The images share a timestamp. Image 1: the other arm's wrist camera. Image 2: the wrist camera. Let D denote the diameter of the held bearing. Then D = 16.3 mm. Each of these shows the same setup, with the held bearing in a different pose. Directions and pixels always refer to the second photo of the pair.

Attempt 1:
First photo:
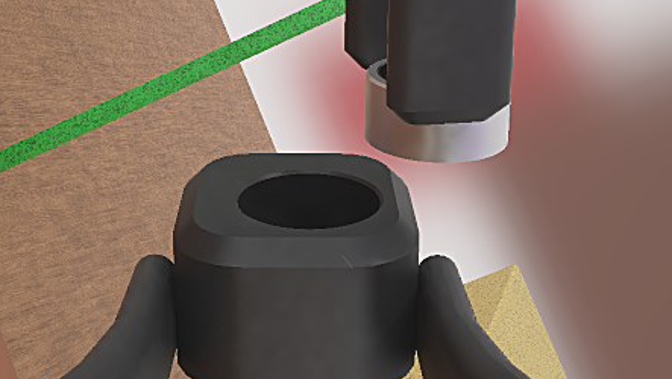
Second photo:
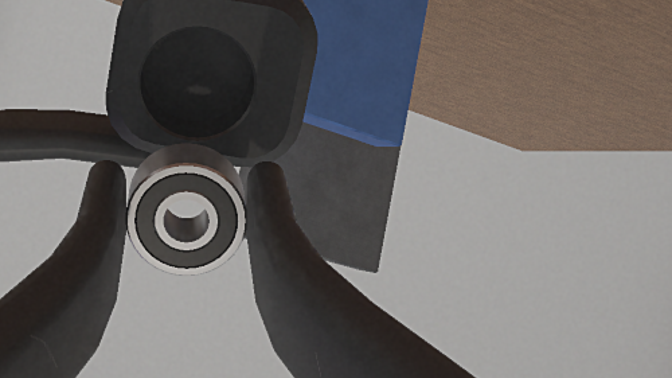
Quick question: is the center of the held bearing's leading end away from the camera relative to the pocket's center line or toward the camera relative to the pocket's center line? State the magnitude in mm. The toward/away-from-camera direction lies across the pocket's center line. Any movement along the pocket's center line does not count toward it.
14.5 mm away
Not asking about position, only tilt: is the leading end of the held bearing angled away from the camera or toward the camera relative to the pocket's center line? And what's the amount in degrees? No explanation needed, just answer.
0 deg
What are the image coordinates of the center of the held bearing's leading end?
(186, 197)
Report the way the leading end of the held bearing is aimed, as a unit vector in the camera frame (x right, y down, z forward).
[0.02, -0.22, 0.97]
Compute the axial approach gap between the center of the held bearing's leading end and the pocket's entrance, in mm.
7.2

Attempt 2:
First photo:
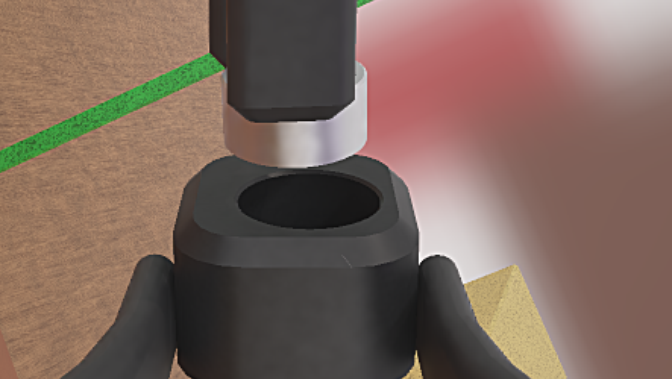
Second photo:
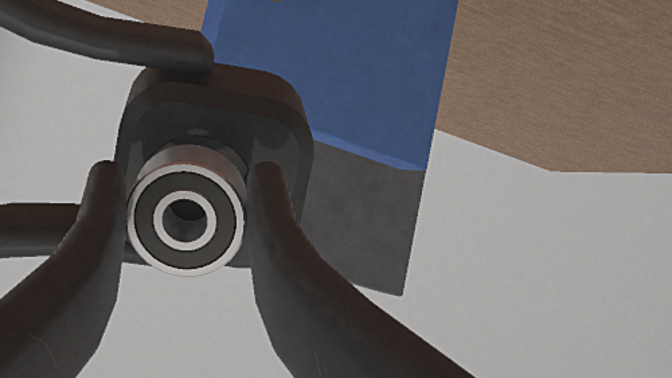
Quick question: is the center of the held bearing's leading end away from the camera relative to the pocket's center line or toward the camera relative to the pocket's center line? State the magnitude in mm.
1.7 mm toward
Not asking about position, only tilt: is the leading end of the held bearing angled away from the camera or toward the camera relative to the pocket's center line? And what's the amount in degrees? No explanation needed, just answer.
2 deg away
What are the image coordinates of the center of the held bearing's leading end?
(190, 200)
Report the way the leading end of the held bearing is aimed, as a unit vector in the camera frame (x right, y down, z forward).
[0.12, -0.17, 0.98]
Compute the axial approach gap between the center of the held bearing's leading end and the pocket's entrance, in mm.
7.9

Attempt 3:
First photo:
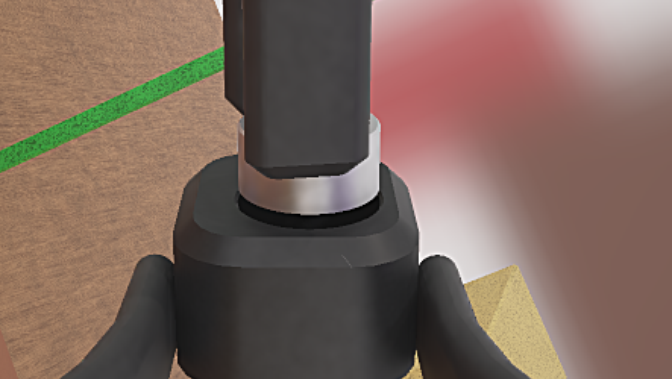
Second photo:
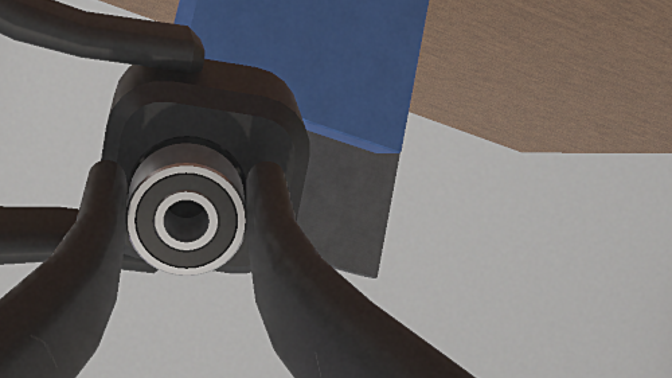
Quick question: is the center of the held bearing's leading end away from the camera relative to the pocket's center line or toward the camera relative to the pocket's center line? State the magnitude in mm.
0.0 mm
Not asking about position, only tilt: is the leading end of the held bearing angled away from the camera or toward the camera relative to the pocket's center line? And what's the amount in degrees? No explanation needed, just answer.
0 deg
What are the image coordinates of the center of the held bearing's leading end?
(186, 197)
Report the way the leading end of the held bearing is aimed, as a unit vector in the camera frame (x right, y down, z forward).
[0.02, -0.23, 0.97]
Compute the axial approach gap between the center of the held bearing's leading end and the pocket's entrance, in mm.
1.6

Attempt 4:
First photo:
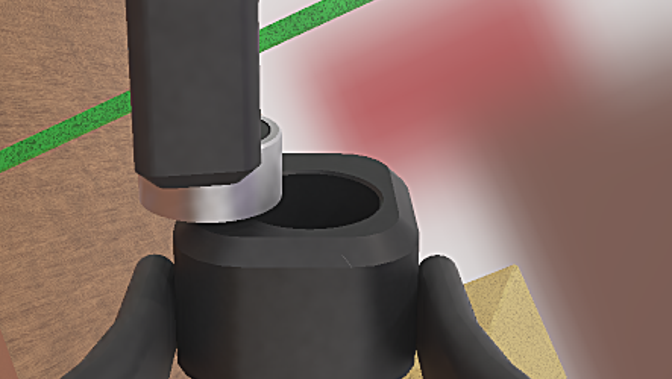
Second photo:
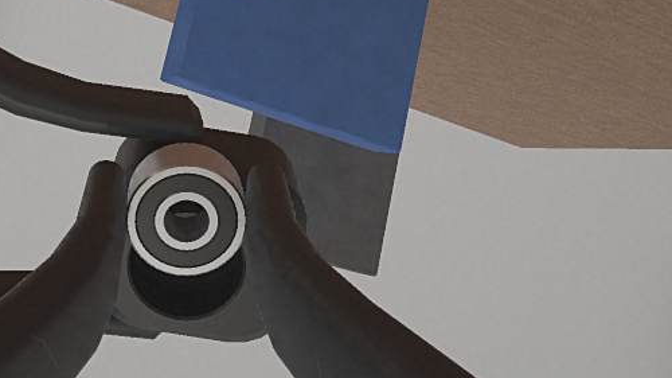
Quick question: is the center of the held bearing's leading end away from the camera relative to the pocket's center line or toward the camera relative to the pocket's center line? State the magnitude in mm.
11.4 mm toward
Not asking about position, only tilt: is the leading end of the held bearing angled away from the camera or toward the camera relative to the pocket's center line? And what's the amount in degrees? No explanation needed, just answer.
1 deg toward
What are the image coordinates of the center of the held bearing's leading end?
(185, 197)
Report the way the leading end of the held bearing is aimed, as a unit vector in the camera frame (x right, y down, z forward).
[0.00, -0.24, 0.97]
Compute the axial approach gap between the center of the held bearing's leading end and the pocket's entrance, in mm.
1.2
